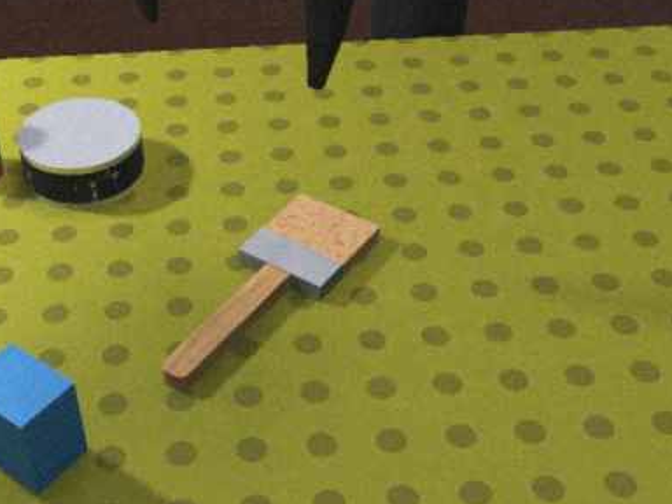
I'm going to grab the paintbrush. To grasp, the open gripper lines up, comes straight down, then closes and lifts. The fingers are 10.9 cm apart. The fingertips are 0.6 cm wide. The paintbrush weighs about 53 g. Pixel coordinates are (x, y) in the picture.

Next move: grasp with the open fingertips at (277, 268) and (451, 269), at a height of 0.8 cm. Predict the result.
A finger hits the paintbrush on the way in.
